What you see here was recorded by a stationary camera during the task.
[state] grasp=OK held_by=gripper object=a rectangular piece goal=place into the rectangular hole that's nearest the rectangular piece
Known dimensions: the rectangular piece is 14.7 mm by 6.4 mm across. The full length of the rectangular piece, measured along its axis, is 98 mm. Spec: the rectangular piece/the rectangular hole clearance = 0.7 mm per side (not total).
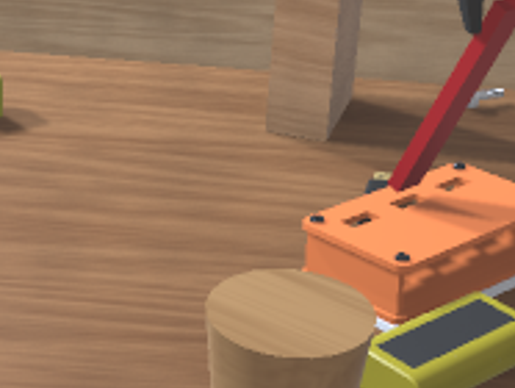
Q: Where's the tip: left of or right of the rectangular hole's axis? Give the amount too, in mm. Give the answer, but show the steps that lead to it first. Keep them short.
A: Tip at [403, 183], rectangular hole at [408, 201]
Gap along the axis ≈ 7.4 mm
Pushed straight in, it lands at [402, 199]
Its miss has a component of 6.0 px left
Scale that way ≈ 2.43 px/mm
Offset = 6.0 / 2.43 = 2.5 mm
Final answer: 2.5 mm left
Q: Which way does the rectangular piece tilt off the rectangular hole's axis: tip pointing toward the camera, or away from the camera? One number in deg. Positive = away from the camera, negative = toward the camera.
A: 18
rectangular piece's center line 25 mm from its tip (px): [429, 140]
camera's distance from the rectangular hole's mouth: 64.5 cm
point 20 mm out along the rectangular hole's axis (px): [411, 156]
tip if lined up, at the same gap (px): [409, 184]
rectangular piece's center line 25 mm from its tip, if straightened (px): [406, 126]
